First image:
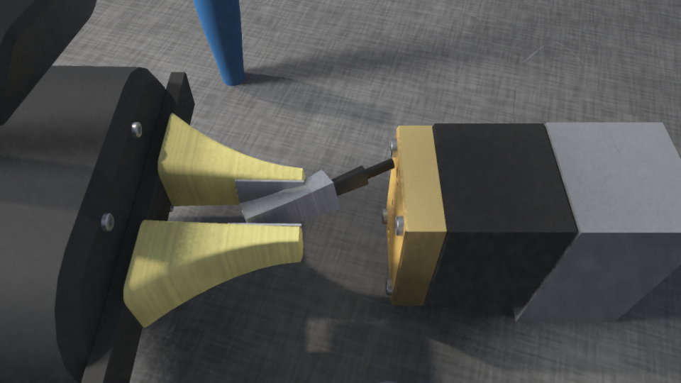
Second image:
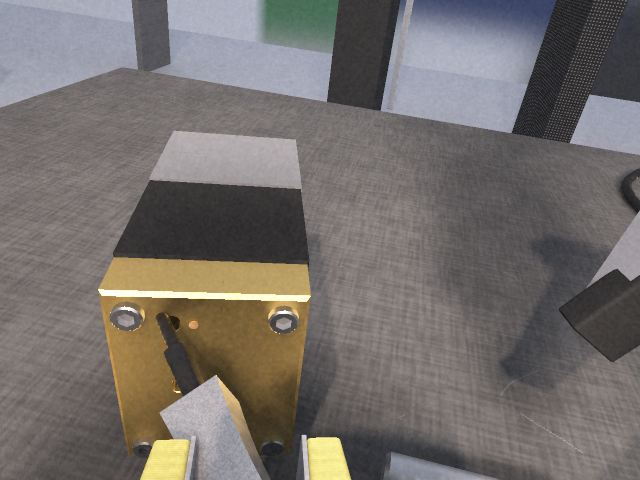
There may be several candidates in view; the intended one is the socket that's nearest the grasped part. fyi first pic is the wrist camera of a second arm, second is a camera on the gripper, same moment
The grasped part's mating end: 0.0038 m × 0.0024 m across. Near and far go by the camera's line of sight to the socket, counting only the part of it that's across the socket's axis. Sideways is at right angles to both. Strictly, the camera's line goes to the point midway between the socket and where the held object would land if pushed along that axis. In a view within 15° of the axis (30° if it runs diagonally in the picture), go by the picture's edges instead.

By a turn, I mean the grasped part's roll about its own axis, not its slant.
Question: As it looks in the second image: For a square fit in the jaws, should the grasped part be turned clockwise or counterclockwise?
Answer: clockwise

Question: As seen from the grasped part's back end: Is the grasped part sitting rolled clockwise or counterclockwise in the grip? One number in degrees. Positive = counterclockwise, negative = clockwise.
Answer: 23

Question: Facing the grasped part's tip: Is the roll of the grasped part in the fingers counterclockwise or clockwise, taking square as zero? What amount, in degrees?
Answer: clockwise, 23°

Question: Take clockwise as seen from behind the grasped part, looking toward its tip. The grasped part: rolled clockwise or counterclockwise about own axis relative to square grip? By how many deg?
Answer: counterclockwise, 23°
